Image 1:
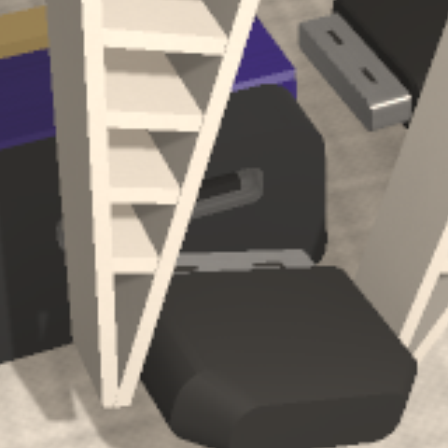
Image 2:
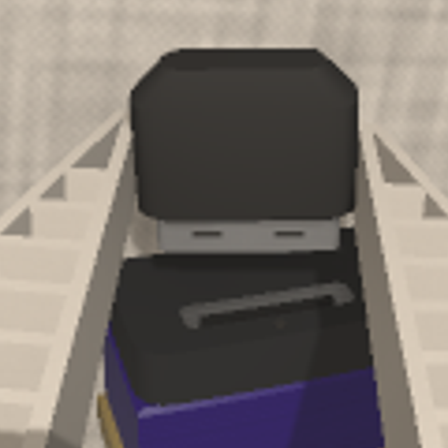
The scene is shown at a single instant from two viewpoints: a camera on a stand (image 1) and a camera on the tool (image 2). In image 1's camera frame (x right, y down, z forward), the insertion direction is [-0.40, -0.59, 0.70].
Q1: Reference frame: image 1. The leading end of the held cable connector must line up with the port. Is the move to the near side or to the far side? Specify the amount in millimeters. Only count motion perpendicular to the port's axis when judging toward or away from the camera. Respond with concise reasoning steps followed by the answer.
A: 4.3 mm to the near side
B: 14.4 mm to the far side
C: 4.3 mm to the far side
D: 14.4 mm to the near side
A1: Image 1: leading end at [209, 269], port at [162, 209]
Image 2: leading end at [248, 242], port at [268, 304]
Let g be the gap along the axis, d the offset away from image 1's camera, and s the offset to the right in image 1
s ≈ 1.6 mm
In image 1 it looks 10.7 mm out along the axis: 0.65 g + 0.76 d = 10.7
In image 2 it looks -4.0 mm across the axis (right is positive): -0.64 d - 0.77 s = -4.0
Solving: g = 11.4 mm, d = 4.3 mm
So: A
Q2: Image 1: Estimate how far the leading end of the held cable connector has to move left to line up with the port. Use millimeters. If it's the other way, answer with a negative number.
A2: +1.6
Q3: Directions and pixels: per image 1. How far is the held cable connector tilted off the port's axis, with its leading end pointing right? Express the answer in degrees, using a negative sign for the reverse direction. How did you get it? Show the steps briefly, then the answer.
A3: Leading end at [209, 269]
30 mm back along its center line: [304, 403]
If it were straight, that would be at [288, 409]
The difference has a component of 16.6 px right
At about 7.8 px/mm, that's 16.6 / 7.8 = 2.1 mm
Its tail end leans asin(2.1 / 30) = 4° that way, so its leading end points left
So: -4
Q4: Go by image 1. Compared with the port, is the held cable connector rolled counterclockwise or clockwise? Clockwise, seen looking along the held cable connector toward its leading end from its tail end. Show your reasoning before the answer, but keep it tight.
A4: Across its leading end, its midline runs from [109, 274] to [302, 265]
Matched to the port, that would run from [106, 304] to [307, 236]
So it's rolled about 19° clockwise
So: clockwise
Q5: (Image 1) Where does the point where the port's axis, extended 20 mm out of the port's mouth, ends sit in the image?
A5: [209, 293]
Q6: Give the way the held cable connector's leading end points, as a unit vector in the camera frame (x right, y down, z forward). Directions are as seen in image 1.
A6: [-0.47, -0.56, 0.68]
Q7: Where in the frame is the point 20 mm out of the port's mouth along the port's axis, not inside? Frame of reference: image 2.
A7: [274, 207]
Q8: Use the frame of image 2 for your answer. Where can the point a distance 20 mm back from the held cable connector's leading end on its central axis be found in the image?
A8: [245, 139]
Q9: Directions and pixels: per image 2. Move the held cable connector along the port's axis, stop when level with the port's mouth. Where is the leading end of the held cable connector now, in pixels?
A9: [246, 295]
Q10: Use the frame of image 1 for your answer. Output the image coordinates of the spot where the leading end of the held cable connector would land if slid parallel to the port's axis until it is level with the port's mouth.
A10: [183, 223]
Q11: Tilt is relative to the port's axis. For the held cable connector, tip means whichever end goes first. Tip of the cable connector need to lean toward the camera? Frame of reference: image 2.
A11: Yes
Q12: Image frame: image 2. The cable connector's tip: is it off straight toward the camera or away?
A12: Away, by 2°.
